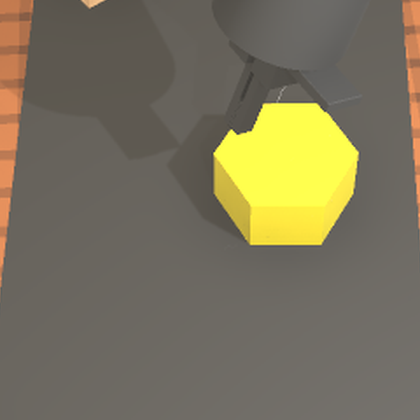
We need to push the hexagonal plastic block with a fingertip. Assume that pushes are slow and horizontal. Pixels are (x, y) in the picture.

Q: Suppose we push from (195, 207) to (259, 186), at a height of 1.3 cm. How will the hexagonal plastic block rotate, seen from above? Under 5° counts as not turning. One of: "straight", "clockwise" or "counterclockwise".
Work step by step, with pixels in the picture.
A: In the picture, it goes mostly right.
The center of mass is at (285, 173). Projected to the push's height, it's at (284, 180).
The push's line passes through the center of mass.
Pushing right, through the center of mass, slides it with almost no turn.
Answer: straight
